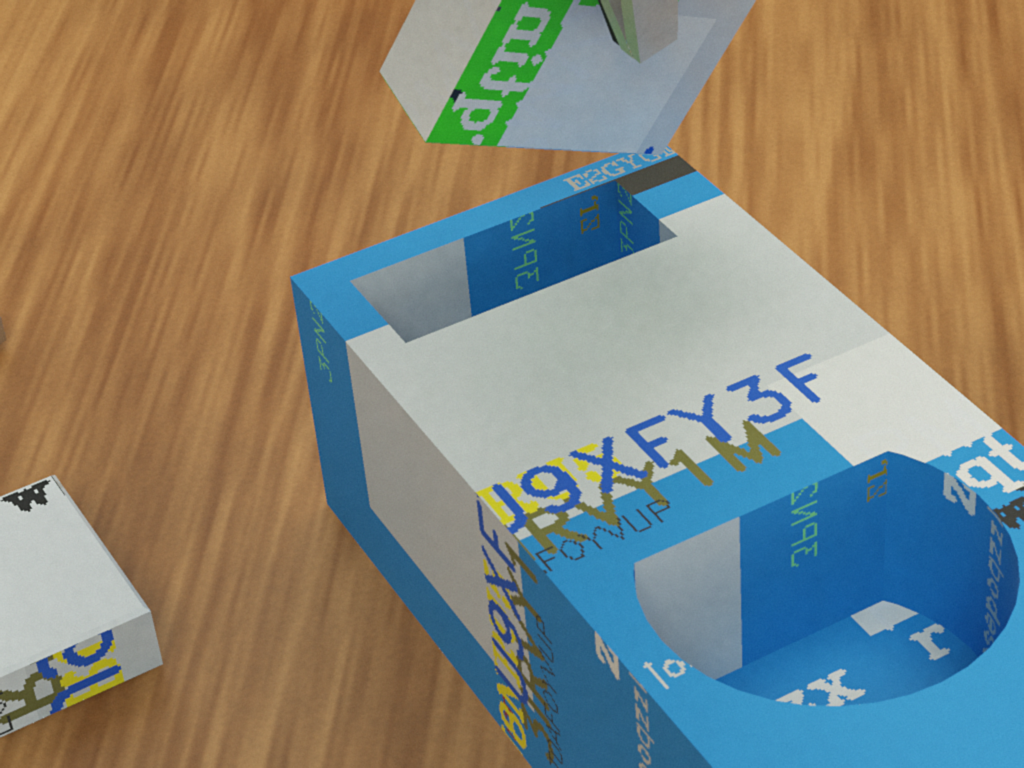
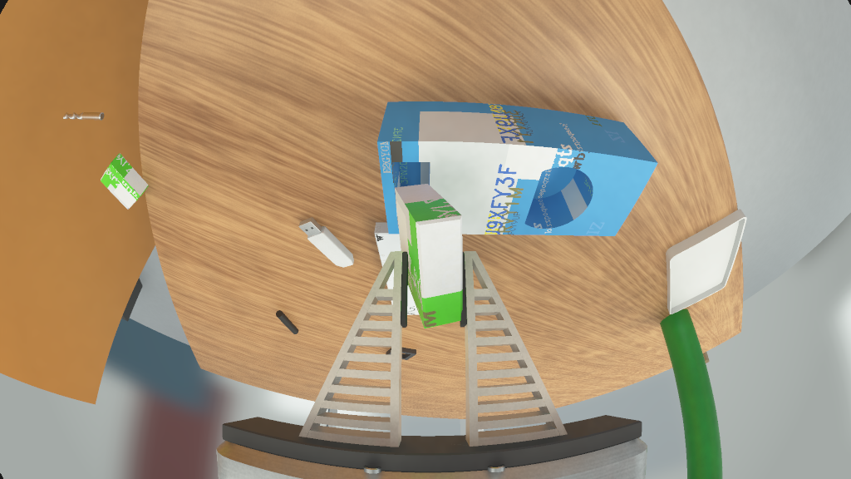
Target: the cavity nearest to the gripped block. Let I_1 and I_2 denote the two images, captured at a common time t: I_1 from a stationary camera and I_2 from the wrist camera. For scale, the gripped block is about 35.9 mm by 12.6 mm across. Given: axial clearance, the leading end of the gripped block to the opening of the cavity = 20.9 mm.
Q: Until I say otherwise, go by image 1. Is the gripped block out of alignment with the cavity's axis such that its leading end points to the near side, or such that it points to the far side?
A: Far side
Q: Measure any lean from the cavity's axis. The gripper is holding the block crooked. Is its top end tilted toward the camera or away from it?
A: toward
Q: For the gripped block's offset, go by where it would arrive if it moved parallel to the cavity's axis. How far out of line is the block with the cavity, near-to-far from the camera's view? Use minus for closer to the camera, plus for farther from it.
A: -0.6 mm
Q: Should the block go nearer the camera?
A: No
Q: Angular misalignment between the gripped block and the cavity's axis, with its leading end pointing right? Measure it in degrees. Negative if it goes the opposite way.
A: -30
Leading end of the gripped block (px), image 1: (521, 118)
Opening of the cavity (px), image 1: (514, 258)
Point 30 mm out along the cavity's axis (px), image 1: (495, 51)
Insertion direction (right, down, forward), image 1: [0.07, 0.78, 0.62]
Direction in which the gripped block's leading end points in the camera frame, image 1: [-0.43, 0.70, 0.57]
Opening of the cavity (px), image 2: (412, 197)
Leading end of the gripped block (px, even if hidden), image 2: (414, 229)
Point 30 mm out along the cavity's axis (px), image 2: (409, 250)
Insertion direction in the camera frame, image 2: [0.00, -0.78, 0.63]
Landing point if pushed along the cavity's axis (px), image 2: (415, 194)
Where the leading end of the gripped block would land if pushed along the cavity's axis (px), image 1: (533, 259)
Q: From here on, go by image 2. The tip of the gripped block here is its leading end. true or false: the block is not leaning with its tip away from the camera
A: false
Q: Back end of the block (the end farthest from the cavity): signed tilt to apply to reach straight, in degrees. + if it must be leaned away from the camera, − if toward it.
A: 27°
